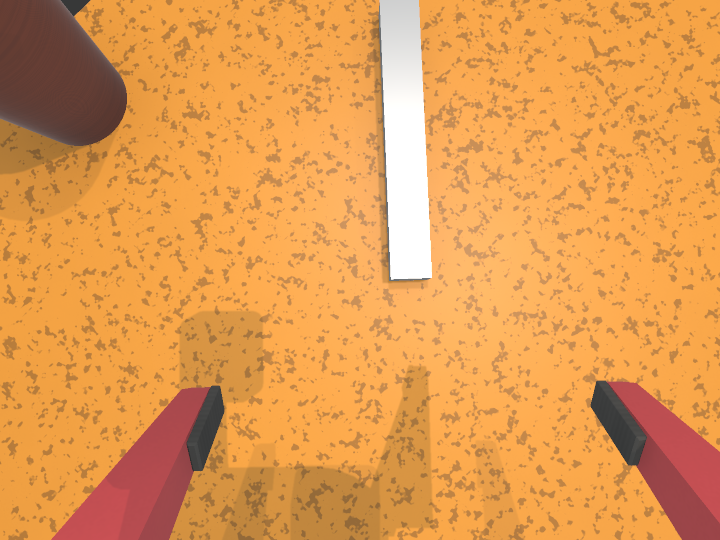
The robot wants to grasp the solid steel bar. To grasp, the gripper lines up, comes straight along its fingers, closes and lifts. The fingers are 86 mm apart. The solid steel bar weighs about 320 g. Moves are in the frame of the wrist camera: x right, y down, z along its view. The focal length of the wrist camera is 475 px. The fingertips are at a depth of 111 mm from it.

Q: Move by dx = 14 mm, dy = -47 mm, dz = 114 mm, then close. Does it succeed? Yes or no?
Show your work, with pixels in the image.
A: Open fingertips: (322, 232) and (504, 230)
Their height above the table: 20 mm
Way in: clear.
Between the pads: nothing. They close 4 mm short of it.
Answer: No

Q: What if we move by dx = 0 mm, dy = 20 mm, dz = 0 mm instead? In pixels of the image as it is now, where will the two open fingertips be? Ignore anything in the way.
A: (223, 483) and (592, 479)

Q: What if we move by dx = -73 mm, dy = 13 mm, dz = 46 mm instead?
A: (41, 400) and (301, 397)

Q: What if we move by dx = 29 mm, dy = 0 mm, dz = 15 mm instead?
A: (347, 382) and (672, 377)

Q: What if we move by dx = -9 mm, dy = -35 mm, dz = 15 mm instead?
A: (204, 251) and (529, 246)
